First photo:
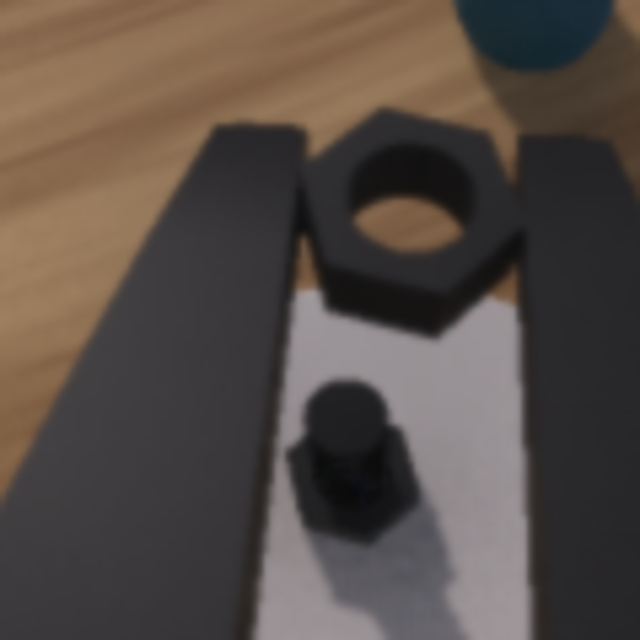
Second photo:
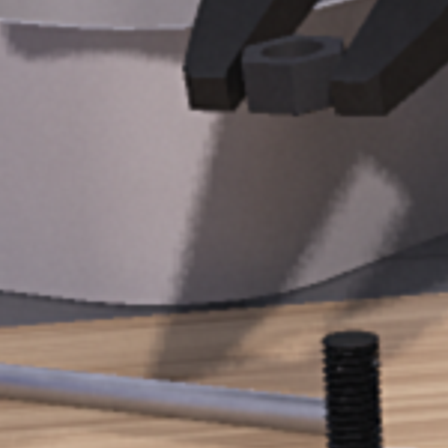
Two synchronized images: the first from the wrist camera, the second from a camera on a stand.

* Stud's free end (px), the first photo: [345, 416]
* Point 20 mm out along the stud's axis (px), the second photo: [344, 187]
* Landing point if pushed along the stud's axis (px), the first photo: [400, 392]
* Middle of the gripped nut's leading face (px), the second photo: [298, 100]
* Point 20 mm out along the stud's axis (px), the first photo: [337, 340]
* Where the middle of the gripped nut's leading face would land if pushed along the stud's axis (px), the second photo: [309, 340]
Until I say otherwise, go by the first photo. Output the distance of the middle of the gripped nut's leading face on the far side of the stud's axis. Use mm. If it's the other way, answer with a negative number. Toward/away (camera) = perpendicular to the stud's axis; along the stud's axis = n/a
2.2
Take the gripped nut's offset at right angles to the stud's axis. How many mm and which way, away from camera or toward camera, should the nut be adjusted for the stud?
2.2 mm toward the camera.
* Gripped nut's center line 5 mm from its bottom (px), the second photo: [294, 63]
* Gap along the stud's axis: 31.7 mm
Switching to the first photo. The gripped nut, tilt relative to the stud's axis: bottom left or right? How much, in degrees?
Left, 3°
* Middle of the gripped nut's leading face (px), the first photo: [405, 249]
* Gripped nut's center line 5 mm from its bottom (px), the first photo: [410, 210]
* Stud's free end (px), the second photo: [350, 337]
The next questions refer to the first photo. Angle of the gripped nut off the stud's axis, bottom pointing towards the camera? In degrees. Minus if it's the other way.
5
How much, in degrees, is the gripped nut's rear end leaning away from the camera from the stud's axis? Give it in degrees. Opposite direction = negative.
5
